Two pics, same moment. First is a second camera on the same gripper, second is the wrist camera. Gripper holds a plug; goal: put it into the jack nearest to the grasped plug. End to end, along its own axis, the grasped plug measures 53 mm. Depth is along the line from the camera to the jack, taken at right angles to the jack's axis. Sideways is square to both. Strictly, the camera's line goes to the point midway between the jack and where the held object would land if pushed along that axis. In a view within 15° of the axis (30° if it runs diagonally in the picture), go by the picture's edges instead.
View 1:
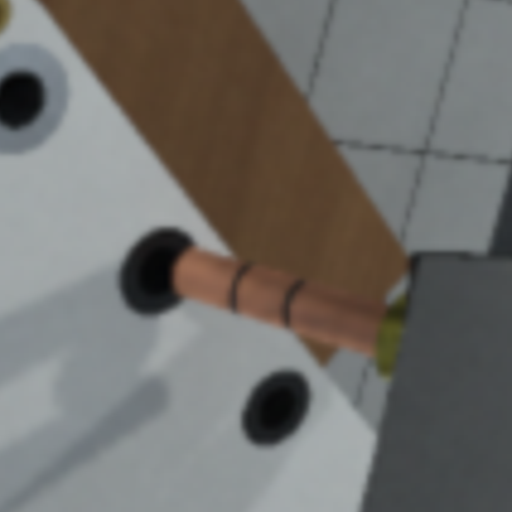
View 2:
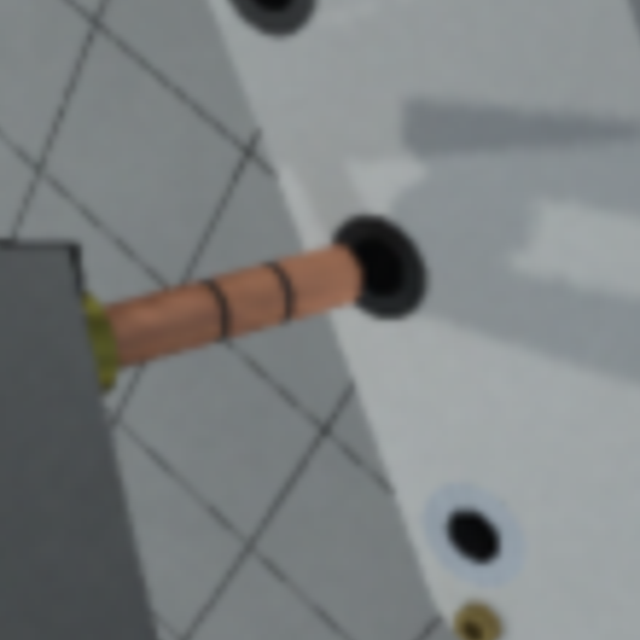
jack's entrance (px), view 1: [159, 271]
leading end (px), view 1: [184, 270]
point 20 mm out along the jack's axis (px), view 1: [254, 333]
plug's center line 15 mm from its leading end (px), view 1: [286, 301]
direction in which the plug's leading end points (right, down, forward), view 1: [-0.88, -0.19, 0.44]
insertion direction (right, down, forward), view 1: [-0.67, -0.26, 0.70]
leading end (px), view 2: [347, 272]
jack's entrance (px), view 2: [378, 267]
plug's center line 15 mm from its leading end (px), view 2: [225, 306]
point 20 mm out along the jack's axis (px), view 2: [262, 350]
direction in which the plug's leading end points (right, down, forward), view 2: [0.91, -0.16, 0.39]
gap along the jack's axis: 2 mm
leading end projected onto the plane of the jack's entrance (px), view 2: [360, 263]
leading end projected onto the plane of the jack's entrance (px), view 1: [174, 263]

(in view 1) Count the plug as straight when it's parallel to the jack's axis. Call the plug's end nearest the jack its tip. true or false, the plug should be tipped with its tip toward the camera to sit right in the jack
false

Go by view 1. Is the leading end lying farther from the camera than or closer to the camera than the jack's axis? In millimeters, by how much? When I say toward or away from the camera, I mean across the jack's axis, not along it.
1 mm farther

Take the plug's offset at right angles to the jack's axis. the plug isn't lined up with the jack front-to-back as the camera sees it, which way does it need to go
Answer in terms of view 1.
forward, toward the camera

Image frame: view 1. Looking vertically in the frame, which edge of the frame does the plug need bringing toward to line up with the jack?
The bottom edge

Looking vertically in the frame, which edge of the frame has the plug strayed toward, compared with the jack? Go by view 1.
The top edge

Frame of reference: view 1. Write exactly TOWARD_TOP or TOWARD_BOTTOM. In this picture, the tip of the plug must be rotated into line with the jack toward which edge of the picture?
TOWARD_TOP
